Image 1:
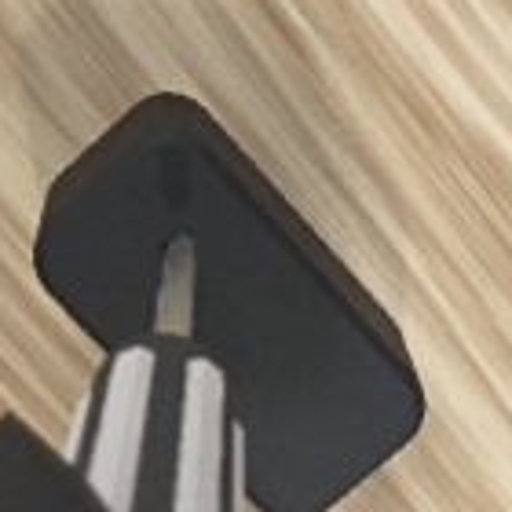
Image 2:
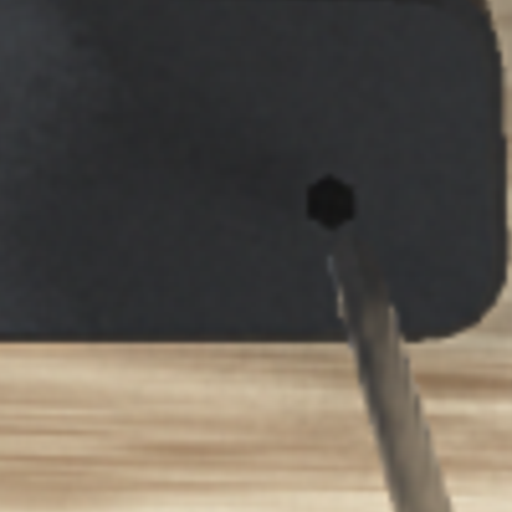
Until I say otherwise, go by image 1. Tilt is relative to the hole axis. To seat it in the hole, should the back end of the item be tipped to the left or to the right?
right
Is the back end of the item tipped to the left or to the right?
left
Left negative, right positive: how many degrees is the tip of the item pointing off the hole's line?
2°
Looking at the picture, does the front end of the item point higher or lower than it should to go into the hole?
lower
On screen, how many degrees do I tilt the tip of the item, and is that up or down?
2°, up
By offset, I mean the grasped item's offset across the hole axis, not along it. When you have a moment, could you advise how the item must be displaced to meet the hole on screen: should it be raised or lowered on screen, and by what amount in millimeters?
Lowered, 1.8 mm
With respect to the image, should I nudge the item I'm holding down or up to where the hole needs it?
down
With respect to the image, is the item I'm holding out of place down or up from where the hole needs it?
up
